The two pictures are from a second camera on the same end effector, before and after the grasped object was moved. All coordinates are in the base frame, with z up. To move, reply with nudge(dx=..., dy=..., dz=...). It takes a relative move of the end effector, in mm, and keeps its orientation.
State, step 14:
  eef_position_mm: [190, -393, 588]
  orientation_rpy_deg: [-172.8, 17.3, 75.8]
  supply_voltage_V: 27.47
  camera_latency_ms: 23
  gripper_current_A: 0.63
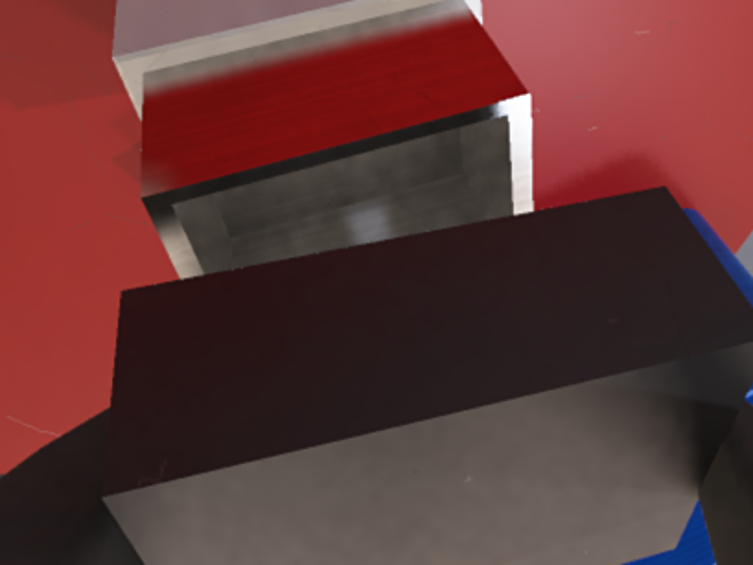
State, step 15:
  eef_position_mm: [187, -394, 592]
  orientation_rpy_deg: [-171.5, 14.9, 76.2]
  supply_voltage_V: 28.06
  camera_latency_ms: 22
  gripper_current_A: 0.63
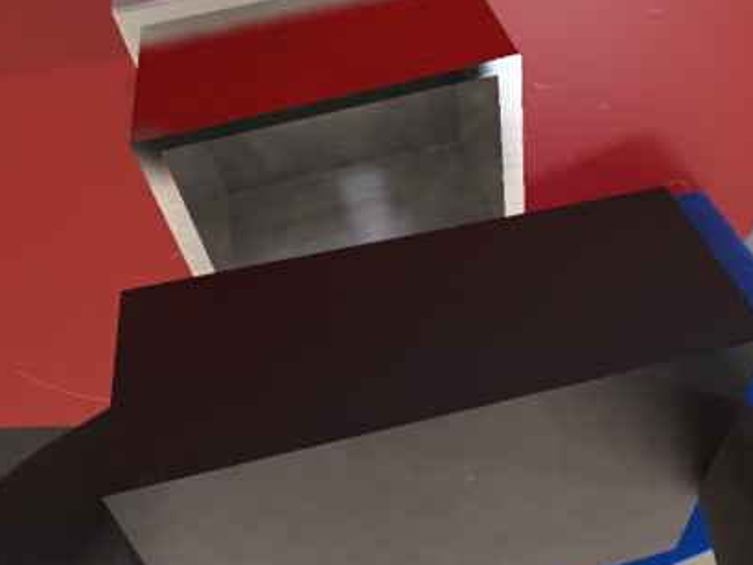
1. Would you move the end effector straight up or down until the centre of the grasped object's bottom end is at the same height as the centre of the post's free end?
nudge(dx=0, dy=0, dz=-22)

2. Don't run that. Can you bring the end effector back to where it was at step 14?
nudge(dx=3, dy=1, dz=-4)

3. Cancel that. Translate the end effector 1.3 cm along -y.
nudge(dx=0, dy=-13, dz=0)
